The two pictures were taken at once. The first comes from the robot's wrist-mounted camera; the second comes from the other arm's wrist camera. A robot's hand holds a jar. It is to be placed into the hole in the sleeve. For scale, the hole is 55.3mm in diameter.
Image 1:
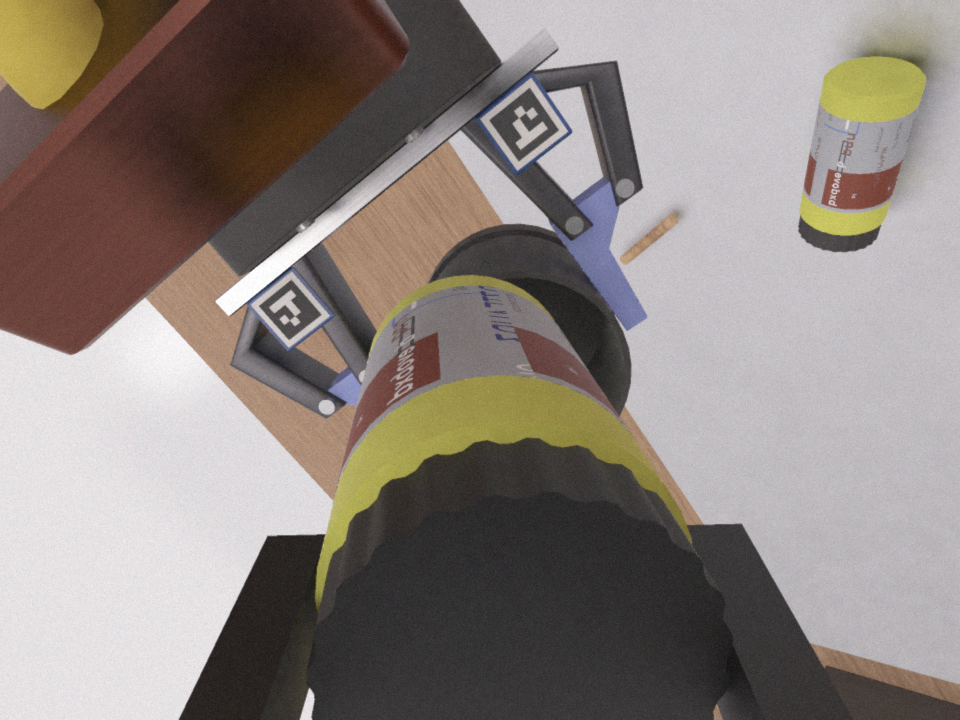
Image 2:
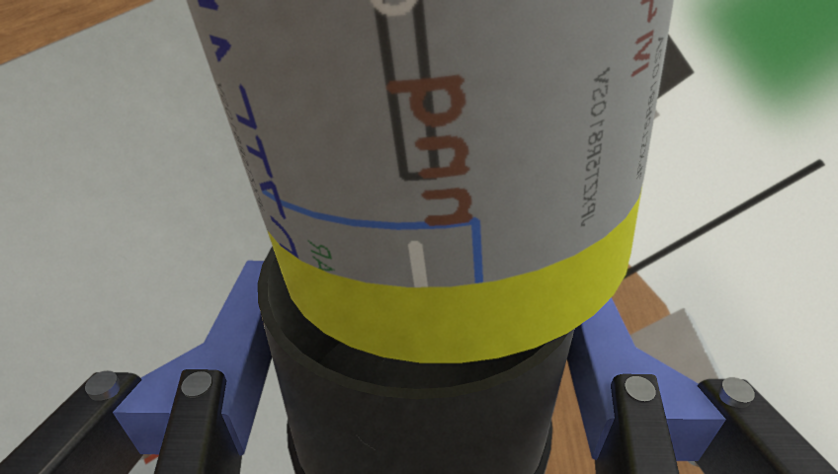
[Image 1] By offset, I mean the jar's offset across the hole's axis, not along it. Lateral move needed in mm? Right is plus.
13.2 mm
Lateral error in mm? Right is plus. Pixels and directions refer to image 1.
-13.2 mm
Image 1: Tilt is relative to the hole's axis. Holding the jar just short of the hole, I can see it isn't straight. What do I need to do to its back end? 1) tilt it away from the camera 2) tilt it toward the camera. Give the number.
1
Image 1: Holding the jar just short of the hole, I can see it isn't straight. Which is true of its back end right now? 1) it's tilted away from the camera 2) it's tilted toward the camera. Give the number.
2
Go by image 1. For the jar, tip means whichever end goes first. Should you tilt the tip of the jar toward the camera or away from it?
toward
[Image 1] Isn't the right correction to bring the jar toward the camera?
No
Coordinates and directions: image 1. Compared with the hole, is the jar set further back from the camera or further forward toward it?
Further forward
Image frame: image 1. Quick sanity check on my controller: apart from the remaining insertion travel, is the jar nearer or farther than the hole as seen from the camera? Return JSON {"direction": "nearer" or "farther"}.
{"direction": "nearer"}
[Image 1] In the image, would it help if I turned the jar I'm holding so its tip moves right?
Yes
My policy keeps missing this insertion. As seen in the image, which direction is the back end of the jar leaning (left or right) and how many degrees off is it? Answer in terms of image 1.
Right, 5 degrees
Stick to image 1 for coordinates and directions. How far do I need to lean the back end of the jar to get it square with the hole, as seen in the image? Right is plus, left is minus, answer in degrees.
-5°
